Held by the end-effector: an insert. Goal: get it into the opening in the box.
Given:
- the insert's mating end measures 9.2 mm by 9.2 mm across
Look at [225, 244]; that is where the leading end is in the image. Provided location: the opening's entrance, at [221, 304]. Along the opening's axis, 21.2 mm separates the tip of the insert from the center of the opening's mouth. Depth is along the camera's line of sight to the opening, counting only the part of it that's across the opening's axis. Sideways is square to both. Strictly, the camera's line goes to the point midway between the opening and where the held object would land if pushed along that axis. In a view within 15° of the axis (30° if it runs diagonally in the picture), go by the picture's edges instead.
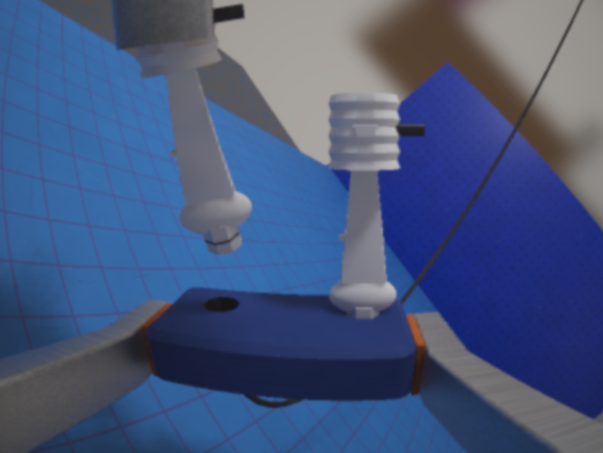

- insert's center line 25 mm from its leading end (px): [200, 158]
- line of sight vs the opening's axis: 64°
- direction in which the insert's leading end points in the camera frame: [0.09, 0.93, 0.37]
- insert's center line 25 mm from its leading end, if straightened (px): [221, 150]
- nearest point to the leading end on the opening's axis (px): [215, 237]
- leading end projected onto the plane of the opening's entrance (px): [231, 315]

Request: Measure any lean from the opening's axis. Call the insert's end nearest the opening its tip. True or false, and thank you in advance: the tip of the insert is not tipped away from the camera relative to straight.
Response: False

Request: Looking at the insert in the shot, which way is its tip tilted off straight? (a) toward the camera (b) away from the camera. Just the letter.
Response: b

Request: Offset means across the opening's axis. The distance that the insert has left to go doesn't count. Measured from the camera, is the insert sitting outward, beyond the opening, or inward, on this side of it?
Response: Inward
